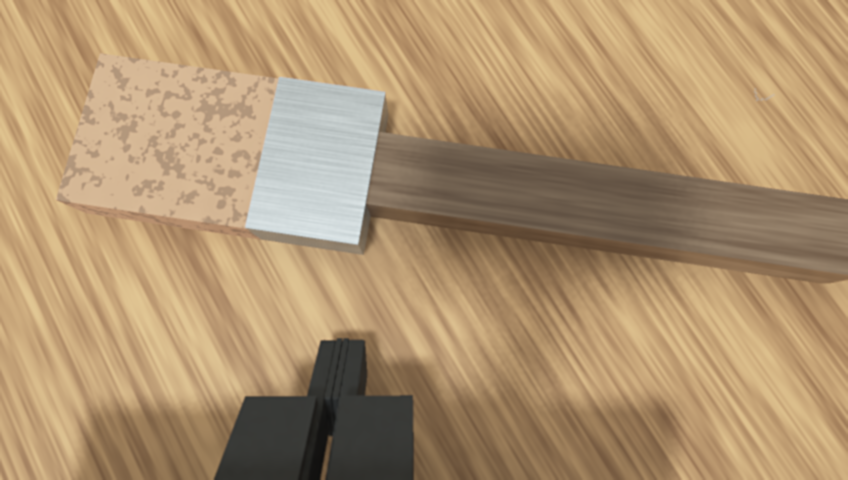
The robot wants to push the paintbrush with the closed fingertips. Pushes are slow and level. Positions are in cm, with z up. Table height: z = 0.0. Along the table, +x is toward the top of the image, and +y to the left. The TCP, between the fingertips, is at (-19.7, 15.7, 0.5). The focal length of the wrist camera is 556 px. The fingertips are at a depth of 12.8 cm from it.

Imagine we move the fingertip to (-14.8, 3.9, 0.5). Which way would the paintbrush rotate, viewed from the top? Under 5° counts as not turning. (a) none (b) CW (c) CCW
c

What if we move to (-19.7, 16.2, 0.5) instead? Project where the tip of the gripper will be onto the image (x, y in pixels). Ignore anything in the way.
(320, 355)

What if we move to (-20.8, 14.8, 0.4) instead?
(380, 404)

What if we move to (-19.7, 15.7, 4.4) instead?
(312, 354)

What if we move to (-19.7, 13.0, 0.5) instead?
(461, 355)
